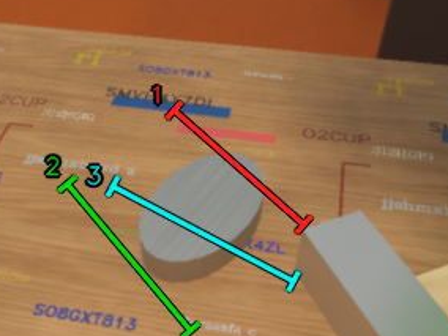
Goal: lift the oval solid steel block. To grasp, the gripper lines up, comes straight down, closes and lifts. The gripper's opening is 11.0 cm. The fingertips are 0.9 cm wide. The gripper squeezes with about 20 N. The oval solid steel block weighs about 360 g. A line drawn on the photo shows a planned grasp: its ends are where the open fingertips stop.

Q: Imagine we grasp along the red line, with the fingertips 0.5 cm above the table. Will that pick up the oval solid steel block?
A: No.
